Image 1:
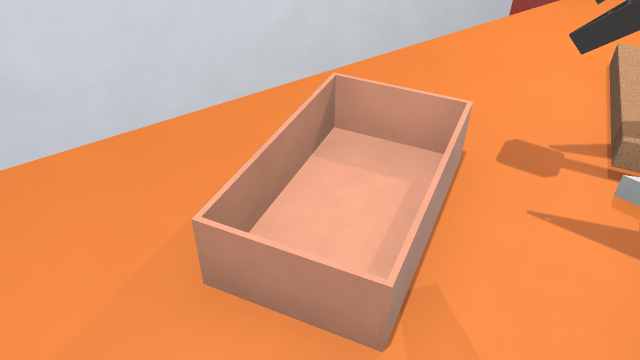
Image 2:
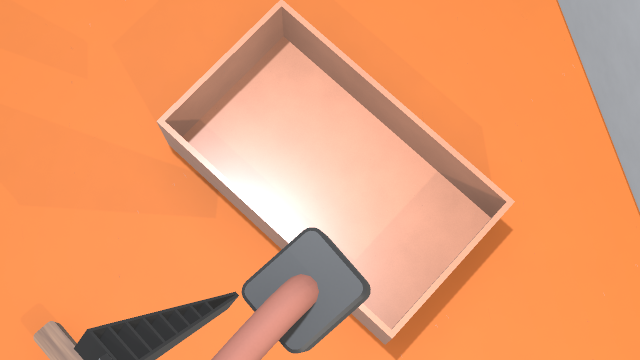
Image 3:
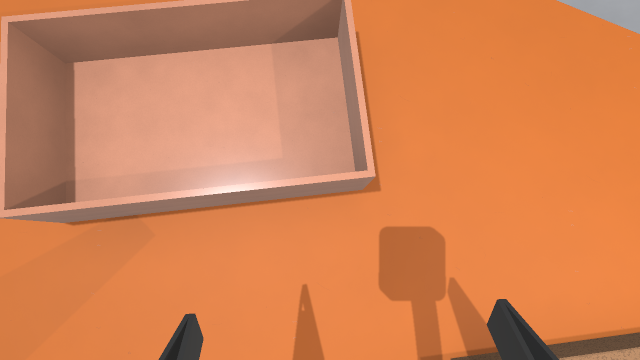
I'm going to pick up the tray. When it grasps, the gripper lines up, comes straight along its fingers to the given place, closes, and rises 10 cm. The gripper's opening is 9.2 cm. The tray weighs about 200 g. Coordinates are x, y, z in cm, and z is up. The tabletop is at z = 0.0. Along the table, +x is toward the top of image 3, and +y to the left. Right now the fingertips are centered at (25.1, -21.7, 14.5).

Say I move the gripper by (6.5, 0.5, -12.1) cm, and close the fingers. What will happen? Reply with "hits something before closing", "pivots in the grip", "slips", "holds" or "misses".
hits something before closing

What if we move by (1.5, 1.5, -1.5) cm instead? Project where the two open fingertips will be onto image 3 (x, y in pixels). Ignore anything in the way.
(173, 272) and (429, 261)

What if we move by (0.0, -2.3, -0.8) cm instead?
(275, 320) and (546, 307)

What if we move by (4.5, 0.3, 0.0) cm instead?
(197, 181) and (472, 171)

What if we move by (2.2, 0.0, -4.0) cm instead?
(230, 250) and (444, 241)

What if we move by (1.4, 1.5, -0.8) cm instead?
(164, 277) and (434, 265)

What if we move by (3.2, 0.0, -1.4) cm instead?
(216, 224) and (466, 214)

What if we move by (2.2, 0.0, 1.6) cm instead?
(186, 257) and (513, 243)

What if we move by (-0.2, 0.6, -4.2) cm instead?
(215, 309) and (432, 299)
